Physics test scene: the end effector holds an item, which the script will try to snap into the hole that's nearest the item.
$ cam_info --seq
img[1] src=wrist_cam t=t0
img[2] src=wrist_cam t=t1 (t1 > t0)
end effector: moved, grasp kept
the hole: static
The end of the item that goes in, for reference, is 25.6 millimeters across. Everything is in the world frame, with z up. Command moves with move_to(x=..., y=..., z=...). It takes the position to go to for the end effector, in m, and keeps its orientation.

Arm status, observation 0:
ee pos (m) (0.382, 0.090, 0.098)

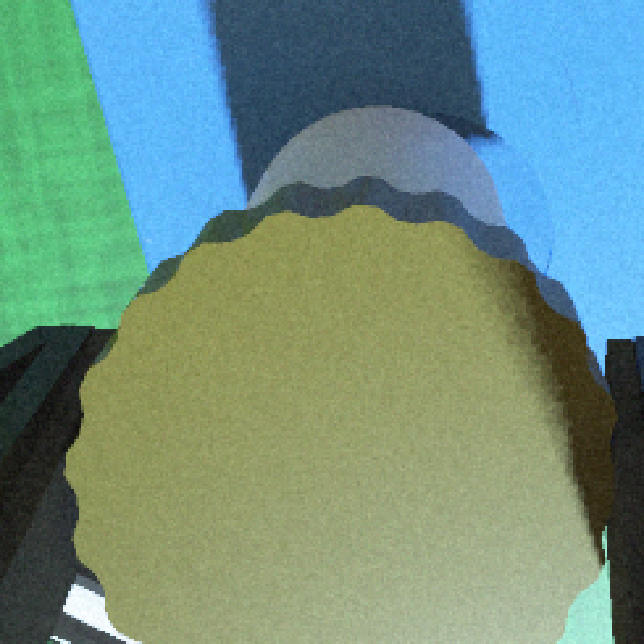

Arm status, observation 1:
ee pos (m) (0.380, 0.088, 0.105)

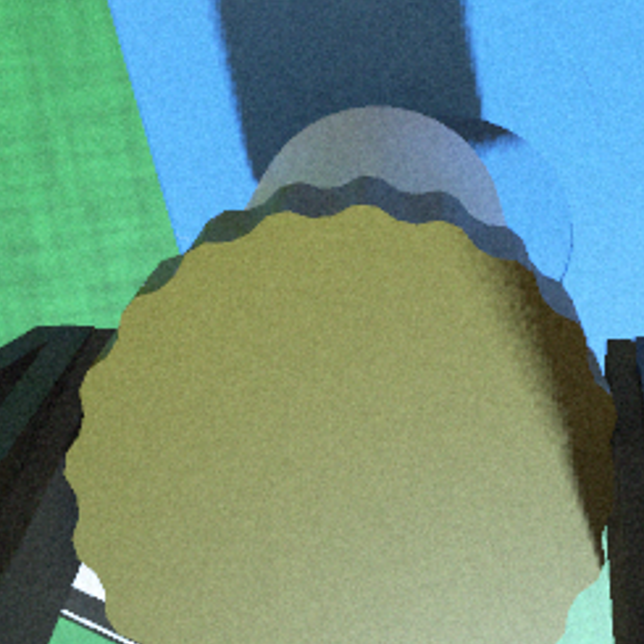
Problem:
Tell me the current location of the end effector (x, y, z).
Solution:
(0.380, 0.088, 0.105)

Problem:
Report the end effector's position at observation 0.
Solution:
(0.382, 0.090, 0.098)

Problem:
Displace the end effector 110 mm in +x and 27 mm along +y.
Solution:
move_to(x=0.490, y=0.115, z=0.105)
